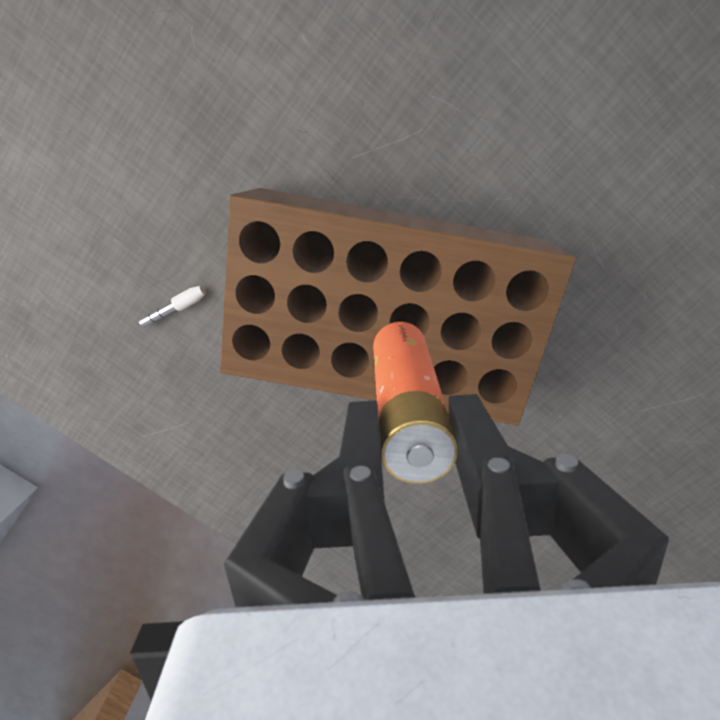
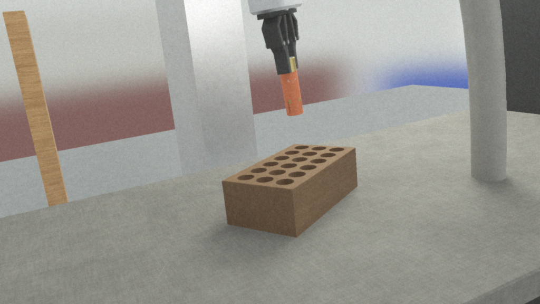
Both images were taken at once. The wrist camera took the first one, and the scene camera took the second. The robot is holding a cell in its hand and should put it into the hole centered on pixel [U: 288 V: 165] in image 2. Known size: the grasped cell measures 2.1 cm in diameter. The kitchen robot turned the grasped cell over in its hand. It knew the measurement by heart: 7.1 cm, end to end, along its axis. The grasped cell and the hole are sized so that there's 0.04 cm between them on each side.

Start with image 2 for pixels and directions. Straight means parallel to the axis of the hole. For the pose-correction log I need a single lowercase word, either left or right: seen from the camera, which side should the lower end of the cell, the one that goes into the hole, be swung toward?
left
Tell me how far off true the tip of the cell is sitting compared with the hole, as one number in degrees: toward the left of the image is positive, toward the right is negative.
-4°
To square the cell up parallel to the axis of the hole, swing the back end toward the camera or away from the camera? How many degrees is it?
2° away
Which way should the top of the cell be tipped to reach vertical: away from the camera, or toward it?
away
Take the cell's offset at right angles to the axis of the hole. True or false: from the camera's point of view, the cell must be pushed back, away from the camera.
False
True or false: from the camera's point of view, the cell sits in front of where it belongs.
False
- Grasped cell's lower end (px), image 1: (399, 345)
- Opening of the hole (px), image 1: (409, 322)
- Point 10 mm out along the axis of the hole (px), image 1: (410, 328)
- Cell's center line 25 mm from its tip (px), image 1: (404, 375)
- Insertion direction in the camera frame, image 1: [0.06, -0.38, 0.92]
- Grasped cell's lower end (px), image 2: (295, 113)
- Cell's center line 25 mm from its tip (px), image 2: (292, 94)
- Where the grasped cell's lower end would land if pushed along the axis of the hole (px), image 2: (299, 164)
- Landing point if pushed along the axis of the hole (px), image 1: (397, 299)
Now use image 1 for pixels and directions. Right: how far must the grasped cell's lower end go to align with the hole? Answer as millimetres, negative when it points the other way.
+5.5
